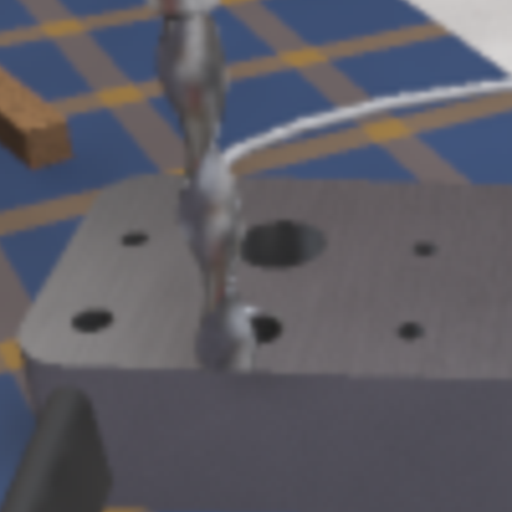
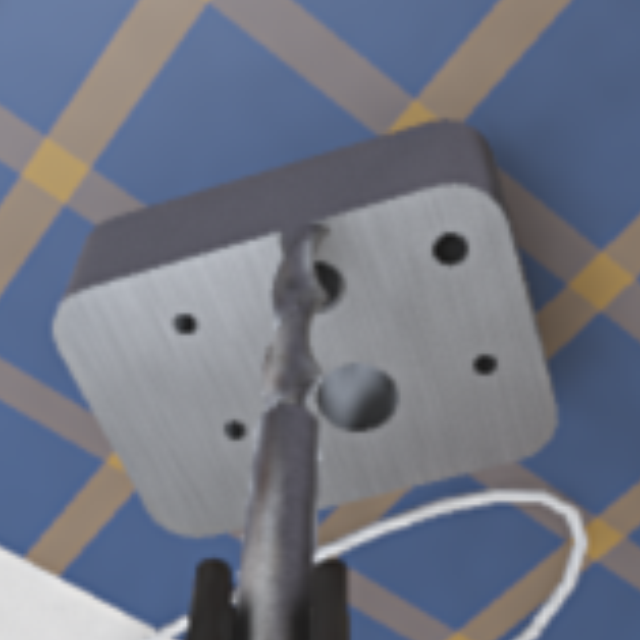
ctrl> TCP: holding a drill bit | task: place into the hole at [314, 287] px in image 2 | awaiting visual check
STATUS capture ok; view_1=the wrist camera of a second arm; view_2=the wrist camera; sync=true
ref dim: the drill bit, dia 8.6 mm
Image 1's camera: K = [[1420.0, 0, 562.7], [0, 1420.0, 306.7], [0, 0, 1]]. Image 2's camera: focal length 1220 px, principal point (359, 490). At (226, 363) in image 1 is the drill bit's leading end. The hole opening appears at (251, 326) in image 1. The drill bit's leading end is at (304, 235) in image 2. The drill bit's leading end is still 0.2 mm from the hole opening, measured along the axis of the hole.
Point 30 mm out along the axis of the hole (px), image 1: (232, 146)
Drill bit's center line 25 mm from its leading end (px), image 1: (208, 211)
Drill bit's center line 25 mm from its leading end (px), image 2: (298, 313)
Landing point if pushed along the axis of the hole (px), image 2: (304, 234)
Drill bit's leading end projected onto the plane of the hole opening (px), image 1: (227, 364)

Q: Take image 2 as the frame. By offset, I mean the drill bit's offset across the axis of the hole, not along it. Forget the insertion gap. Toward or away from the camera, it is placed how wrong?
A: Too much toward the camera

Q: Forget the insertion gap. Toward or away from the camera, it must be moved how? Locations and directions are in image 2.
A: Away from the camera

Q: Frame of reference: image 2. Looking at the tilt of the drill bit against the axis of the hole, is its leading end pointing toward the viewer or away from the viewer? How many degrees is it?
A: 0°

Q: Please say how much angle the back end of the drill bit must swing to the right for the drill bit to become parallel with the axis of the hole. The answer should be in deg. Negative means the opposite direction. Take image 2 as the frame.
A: 0

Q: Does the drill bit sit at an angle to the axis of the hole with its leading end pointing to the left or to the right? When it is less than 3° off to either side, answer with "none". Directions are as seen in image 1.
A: none
